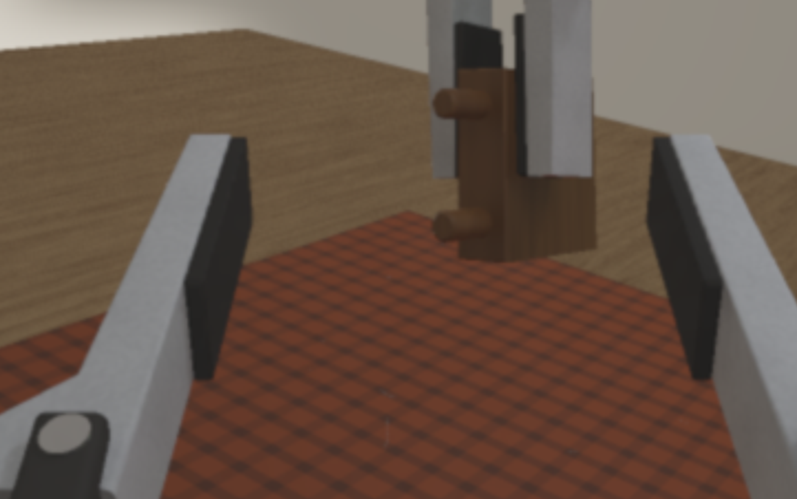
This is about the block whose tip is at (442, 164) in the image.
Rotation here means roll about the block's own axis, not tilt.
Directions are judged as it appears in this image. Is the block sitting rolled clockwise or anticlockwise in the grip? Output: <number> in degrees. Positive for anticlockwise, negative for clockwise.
-2.5
